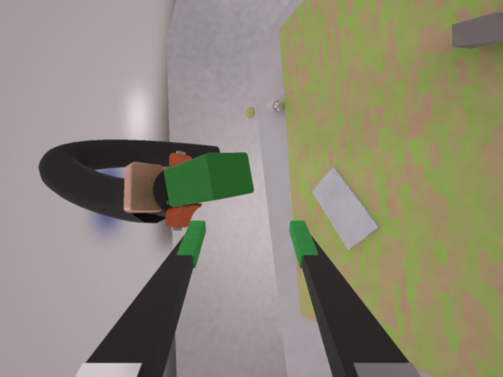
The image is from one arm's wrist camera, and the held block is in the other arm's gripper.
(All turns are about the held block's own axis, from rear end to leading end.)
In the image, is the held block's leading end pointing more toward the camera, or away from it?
Toward
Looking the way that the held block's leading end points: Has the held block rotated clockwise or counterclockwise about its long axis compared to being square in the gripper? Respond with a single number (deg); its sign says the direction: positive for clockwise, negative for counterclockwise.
15
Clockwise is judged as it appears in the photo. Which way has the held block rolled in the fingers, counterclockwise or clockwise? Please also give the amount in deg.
Counterclockwise, 15 deg
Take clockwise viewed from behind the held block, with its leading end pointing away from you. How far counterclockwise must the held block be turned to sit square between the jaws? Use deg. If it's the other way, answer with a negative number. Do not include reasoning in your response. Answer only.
15
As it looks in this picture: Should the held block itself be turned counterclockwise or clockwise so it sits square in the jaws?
Clockwise
